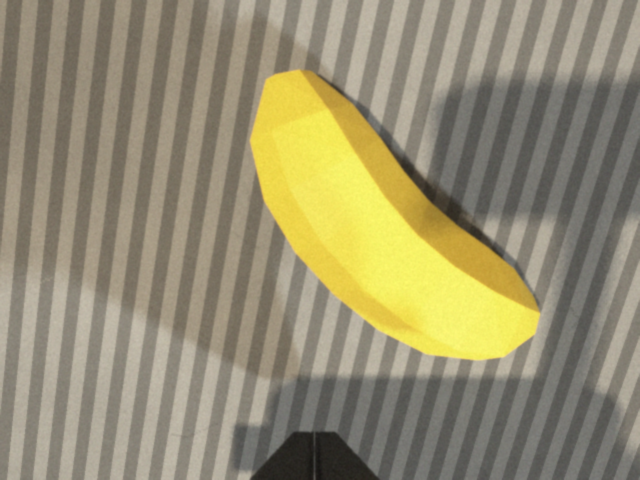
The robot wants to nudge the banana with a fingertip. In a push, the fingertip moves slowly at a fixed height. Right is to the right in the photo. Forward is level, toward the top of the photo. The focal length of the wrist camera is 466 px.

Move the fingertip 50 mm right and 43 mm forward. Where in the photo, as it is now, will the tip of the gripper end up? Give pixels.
(501, 292)

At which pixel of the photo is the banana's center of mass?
(388, 239)

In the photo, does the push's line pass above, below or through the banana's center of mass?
Below it

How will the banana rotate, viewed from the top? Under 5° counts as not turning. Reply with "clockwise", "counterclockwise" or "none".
counterclockwise
